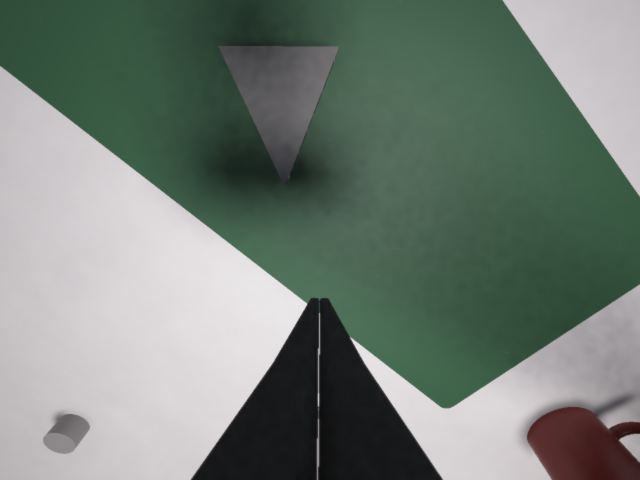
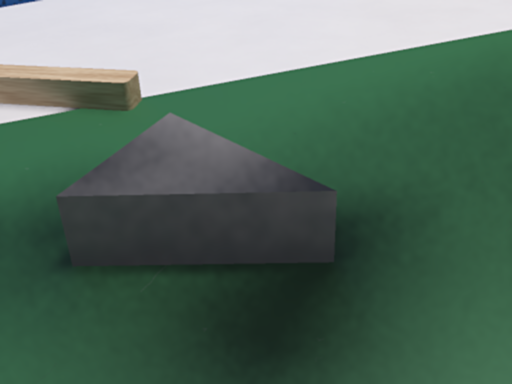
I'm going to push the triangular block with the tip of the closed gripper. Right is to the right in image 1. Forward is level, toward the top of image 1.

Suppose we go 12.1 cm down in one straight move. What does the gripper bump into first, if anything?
The table
